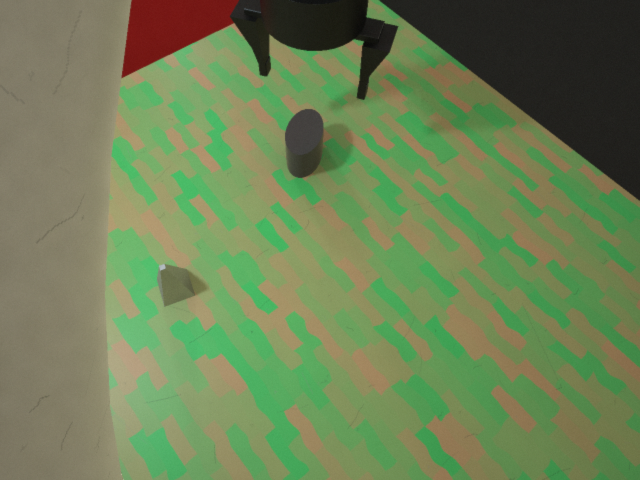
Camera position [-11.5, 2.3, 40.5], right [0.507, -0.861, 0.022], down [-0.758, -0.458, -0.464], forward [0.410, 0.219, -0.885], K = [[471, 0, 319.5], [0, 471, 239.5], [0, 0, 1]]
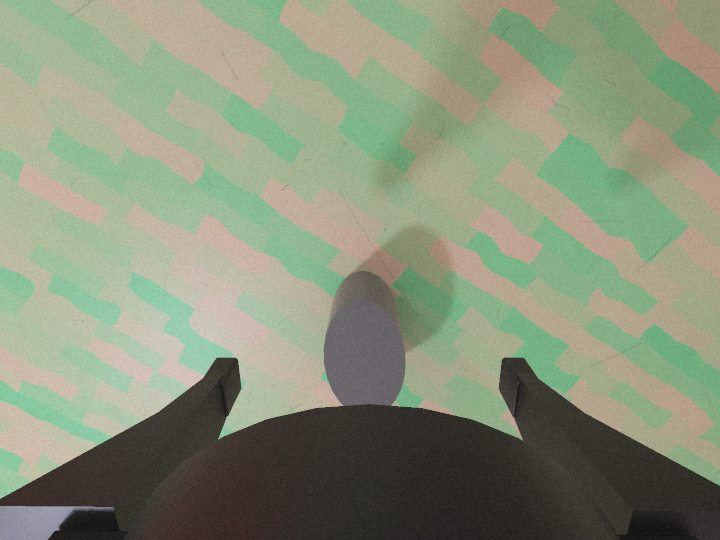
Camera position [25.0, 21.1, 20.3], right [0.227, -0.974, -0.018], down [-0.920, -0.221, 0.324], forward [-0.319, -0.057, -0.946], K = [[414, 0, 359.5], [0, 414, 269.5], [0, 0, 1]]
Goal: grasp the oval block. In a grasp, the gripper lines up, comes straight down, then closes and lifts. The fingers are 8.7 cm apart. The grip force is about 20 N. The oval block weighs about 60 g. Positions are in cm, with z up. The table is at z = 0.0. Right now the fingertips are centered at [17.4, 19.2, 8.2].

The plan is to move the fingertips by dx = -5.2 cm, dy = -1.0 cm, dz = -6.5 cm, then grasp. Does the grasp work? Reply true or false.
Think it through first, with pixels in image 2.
Open fingertips: [281, 391] and [447, 391]
Their height above the table: 1.7 cm
Way in: clear.
The fingers overlap it by 2.1 cm from their tips.
They meet a corner or a slope.
That's too steep for friction to hold.
Answer: false

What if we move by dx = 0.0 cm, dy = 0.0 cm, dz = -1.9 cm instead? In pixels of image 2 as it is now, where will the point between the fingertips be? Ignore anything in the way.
[369, 345]

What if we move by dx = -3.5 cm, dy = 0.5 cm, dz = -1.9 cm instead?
[336, 417]

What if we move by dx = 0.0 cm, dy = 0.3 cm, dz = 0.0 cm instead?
[359, 371]

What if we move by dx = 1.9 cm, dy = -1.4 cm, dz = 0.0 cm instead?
[424, 332]
